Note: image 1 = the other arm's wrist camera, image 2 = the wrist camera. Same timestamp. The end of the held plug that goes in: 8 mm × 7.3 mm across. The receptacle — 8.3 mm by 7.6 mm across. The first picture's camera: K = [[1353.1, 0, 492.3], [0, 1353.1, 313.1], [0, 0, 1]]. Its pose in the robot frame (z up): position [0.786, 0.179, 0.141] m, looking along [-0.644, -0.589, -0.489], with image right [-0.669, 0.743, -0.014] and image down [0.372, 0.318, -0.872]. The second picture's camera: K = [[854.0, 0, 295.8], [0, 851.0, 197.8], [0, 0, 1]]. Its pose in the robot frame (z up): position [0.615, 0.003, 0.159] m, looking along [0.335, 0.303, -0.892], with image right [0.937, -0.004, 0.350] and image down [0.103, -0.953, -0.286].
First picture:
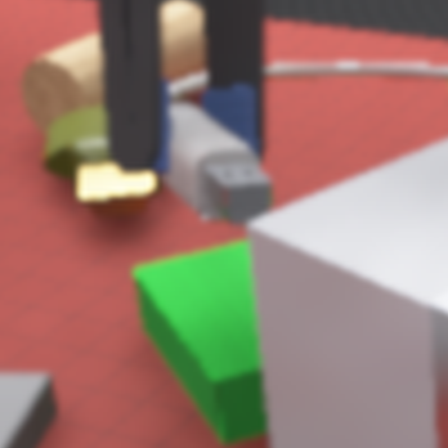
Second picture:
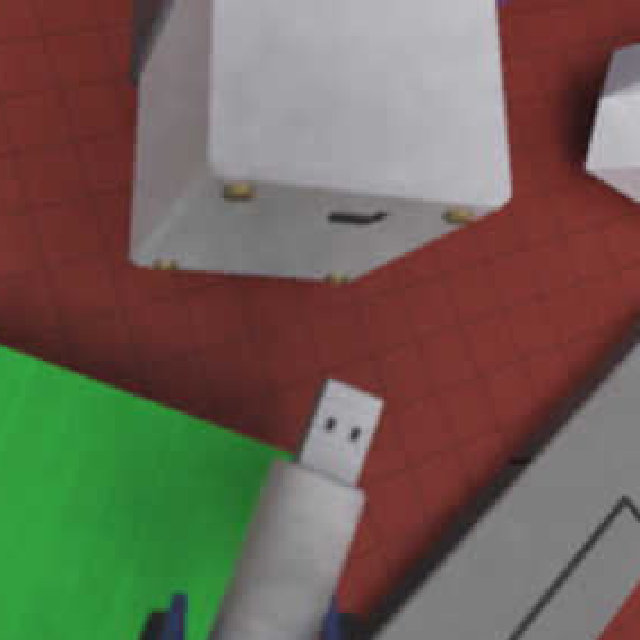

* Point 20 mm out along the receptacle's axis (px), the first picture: (261, 220)
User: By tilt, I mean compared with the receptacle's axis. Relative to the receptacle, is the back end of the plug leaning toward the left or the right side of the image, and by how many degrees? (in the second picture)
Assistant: Toward the left side, 21 degrees
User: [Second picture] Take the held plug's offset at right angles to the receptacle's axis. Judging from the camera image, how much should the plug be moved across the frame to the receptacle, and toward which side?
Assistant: 1.4 mm toward the right
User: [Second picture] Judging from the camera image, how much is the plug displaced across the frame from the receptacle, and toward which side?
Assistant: 1.4 mm toward the left
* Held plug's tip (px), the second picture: (349, 389)
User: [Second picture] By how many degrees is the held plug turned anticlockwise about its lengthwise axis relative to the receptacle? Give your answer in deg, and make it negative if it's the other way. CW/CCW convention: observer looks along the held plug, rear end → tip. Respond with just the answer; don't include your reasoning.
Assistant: 8
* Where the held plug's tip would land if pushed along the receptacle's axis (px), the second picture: (345, 215)
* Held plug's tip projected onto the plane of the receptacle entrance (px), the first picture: (354, 249)
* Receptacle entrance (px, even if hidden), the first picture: (345, 256)
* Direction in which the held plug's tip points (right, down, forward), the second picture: [0.35, -0.88, 0.31]
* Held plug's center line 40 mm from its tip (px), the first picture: (182, 146)
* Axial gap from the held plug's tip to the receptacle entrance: 25.1 mm
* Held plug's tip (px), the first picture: (249, 204)
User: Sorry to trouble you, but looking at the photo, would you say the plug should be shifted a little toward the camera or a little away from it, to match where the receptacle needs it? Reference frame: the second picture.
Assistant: away
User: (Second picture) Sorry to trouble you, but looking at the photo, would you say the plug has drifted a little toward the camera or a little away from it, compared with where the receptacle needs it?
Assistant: toward
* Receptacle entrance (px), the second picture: (355, 217)
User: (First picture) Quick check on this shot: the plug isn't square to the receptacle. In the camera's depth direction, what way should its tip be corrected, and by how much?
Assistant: Away from the camera, 20°
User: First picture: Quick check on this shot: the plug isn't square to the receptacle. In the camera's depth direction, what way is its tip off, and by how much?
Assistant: Toward the camera, 20°
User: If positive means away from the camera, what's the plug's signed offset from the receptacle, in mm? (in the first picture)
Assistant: +1.1 mm
